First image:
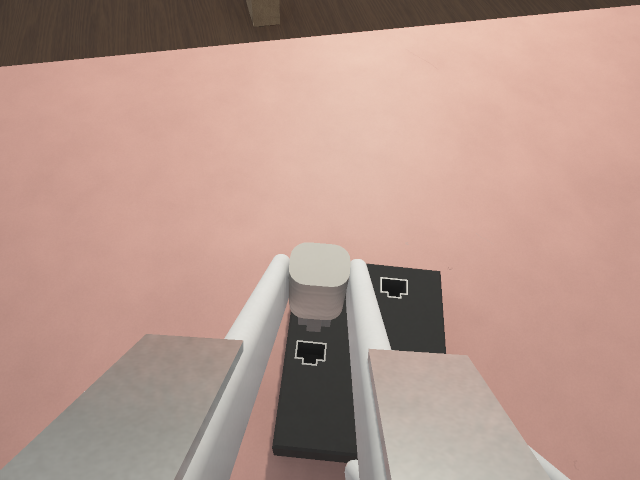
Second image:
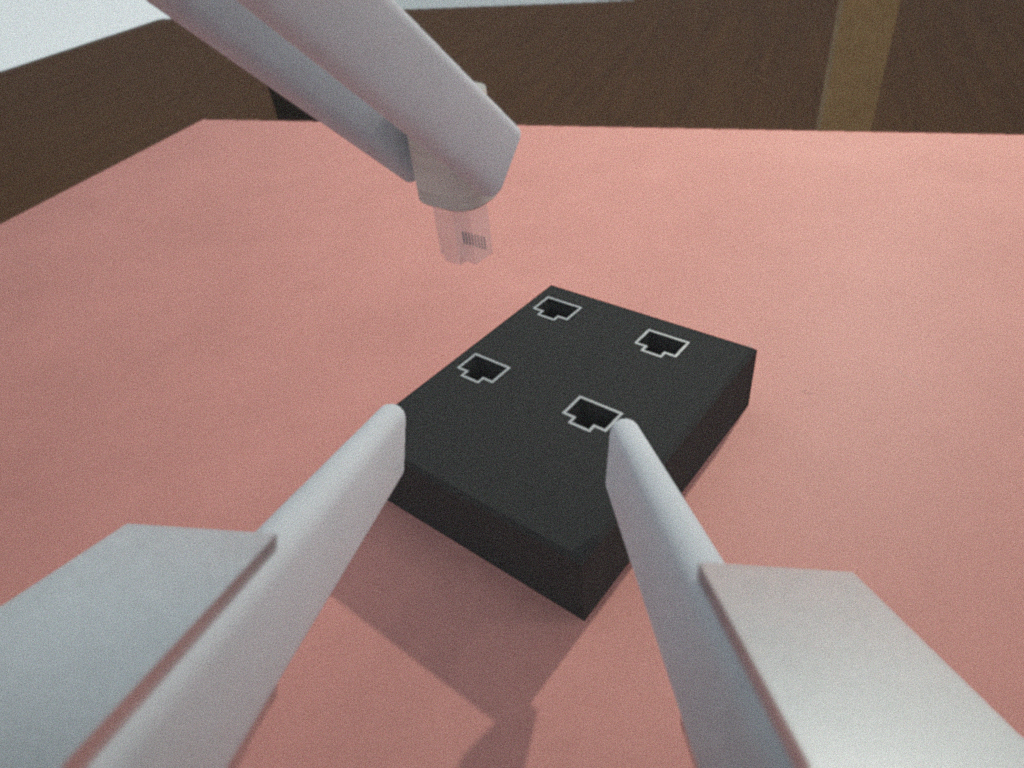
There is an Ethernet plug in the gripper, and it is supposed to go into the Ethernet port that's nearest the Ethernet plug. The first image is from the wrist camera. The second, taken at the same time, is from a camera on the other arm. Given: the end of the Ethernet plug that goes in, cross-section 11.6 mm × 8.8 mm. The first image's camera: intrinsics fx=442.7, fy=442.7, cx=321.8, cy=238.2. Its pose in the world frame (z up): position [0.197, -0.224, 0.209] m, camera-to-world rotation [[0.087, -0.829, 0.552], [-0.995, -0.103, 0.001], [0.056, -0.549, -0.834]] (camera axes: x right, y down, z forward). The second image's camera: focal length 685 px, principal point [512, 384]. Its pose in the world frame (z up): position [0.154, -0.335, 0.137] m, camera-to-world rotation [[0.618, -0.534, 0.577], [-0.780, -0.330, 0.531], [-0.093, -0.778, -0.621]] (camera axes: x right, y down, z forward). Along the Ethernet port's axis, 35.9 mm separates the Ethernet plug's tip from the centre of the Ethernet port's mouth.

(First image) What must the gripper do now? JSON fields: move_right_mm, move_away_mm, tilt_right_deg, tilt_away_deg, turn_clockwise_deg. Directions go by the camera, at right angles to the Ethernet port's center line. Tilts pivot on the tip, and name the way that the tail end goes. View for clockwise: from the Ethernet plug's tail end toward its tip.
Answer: {"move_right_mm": -0.1, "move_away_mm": 0.0, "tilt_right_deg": 0, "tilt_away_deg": 0, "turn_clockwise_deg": 1}
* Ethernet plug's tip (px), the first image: [314, 317]
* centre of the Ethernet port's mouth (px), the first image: [310, 350]
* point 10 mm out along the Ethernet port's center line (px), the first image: [311, 342]
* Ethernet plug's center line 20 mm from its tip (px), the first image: [316, 293]
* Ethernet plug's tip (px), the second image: [466, 254]
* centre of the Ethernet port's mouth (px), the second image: [483, 367]
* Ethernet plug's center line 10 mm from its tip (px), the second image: [461, 216]
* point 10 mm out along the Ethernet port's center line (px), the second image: [479, 338]
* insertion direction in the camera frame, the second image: [0.09, 0.78, 0.62]
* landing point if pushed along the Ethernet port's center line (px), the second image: [483, 367]
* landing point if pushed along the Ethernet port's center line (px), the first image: [311, 350]
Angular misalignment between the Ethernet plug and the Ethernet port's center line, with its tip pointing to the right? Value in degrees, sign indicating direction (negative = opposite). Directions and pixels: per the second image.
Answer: 0
